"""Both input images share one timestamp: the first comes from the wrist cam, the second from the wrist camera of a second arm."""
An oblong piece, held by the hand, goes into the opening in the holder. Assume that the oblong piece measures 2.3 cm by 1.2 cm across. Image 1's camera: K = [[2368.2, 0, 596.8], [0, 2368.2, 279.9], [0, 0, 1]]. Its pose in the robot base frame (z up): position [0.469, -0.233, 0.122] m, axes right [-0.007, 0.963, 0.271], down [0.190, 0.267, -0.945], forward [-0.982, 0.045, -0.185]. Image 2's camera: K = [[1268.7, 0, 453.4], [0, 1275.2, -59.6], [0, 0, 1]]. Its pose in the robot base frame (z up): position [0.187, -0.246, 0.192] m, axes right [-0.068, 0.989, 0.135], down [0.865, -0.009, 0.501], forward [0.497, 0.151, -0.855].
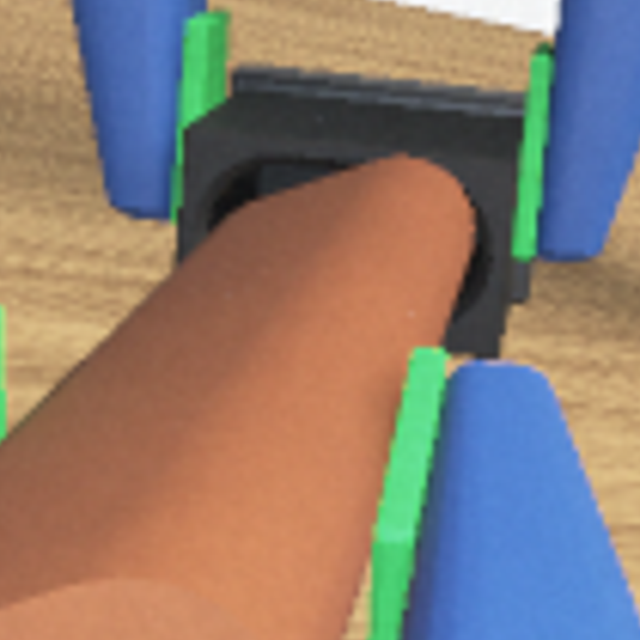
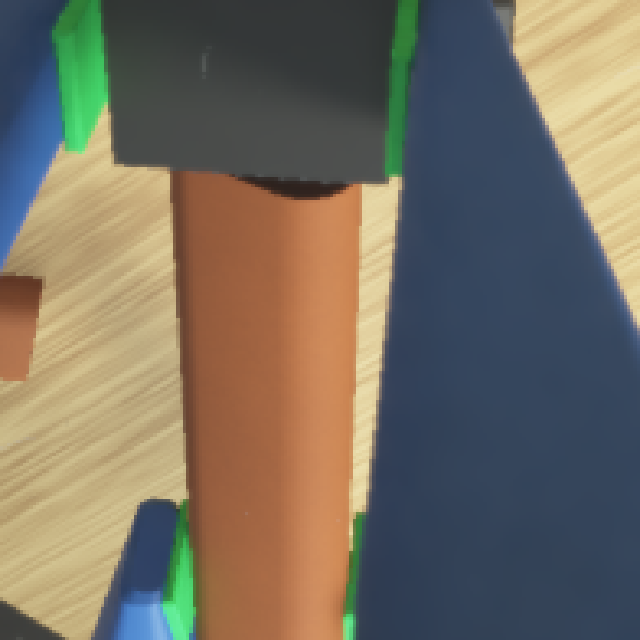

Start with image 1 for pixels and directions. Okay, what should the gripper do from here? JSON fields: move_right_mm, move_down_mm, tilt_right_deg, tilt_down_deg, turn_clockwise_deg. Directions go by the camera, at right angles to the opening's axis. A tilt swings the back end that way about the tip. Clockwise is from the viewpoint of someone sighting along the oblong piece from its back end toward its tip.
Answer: {"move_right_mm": 0.0, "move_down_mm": 0.1, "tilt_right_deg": 0, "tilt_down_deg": 0, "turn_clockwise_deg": 25}
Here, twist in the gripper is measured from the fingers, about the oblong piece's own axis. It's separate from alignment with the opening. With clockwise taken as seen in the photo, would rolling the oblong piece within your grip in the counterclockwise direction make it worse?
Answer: Yes
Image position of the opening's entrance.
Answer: [342, 245]
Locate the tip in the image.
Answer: [339, 249]
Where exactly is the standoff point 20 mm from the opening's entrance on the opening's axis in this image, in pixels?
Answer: [313, 289]
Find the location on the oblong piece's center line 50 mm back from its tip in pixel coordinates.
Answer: [251, 383]
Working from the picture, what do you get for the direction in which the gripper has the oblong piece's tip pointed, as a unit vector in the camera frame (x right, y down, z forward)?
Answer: [0.00, -0.18, 0.98]
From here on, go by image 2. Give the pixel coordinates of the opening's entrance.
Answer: [264, 126]
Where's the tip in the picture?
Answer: [264, 145]
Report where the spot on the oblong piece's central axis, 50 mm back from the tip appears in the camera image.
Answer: [267, 458]
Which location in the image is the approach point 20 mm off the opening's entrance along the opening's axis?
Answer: [265, 266]
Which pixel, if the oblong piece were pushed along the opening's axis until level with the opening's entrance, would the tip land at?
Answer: [264, 127]
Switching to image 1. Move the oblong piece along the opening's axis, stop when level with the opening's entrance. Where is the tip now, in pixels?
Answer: [342, 244]
